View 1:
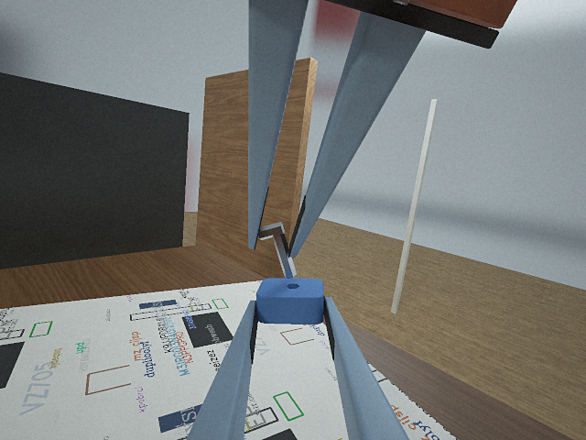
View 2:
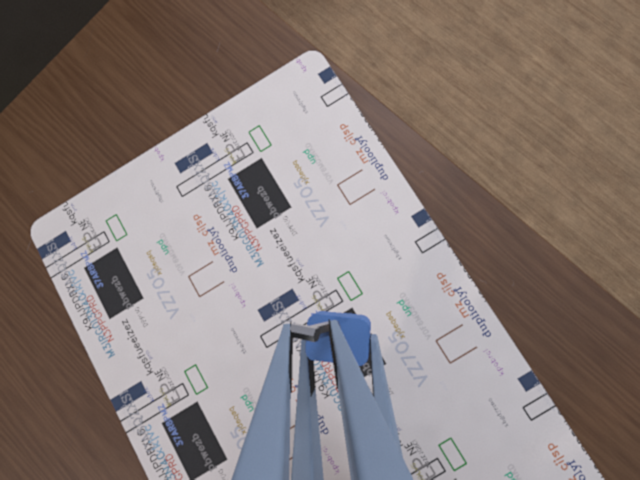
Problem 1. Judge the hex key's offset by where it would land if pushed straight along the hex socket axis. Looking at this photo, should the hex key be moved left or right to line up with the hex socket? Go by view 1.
It should be moved right.
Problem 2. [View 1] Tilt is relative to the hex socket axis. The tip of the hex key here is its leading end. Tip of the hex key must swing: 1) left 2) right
1
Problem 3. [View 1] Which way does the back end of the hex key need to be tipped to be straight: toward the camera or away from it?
The back end needs to be tipped toward the camera.
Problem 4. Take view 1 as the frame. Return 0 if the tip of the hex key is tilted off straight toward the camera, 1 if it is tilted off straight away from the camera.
0
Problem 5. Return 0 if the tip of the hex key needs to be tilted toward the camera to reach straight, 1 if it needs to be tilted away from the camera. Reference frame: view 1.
1
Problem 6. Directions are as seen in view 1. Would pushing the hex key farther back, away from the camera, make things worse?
Yes
